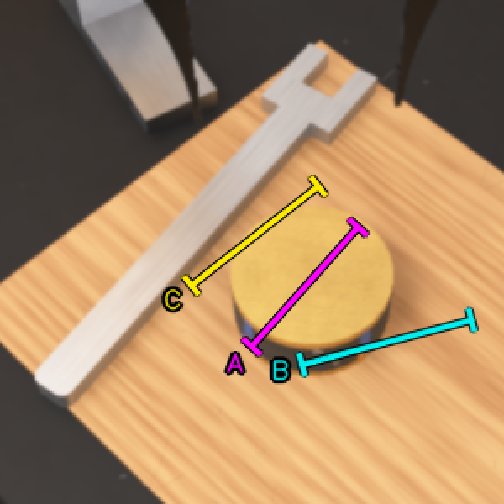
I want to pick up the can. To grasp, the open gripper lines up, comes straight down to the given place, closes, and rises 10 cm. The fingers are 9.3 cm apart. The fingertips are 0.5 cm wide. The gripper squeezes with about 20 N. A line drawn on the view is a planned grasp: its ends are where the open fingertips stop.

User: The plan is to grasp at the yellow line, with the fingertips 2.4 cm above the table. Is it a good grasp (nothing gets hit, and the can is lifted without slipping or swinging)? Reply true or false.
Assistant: false
